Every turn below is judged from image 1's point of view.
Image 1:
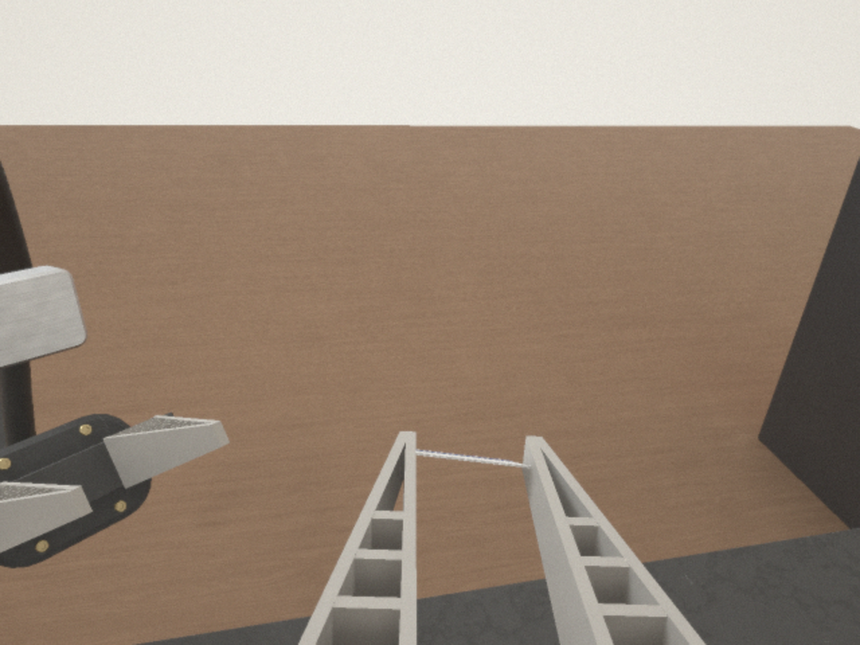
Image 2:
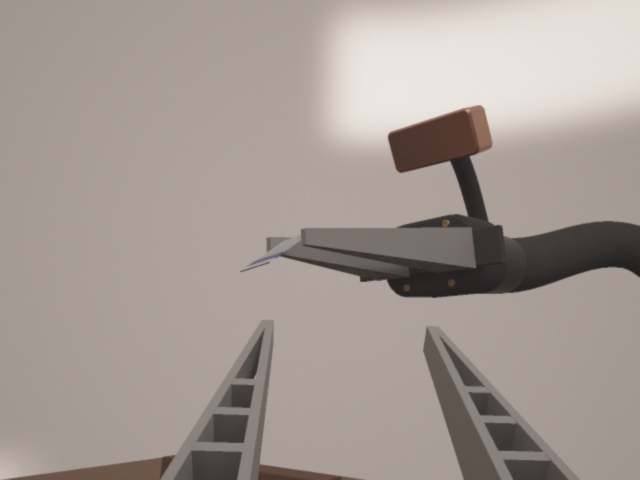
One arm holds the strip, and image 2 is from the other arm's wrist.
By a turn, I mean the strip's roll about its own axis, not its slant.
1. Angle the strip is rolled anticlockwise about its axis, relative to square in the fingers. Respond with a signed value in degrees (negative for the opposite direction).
-4
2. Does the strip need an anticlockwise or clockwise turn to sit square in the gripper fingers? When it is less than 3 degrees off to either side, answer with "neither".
anticlockwise
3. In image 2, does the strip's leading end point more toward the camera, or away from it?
toward
